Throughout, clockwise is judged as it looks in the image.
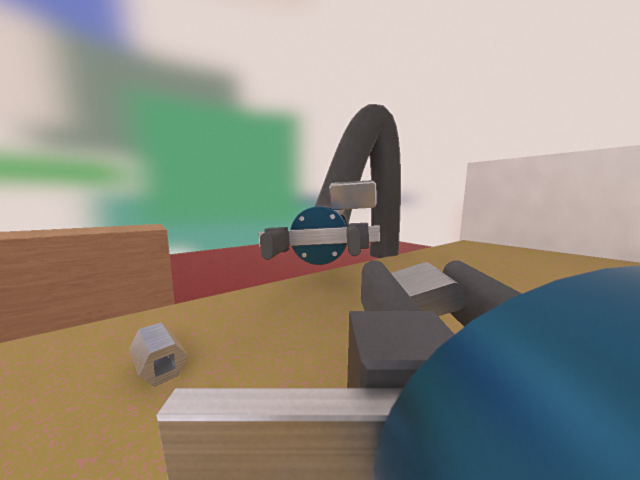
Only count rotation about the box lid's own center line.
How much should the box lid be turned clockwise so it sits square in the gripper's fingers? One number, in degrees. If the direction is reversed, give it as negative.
19
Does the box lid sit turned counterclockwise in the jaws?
Yes
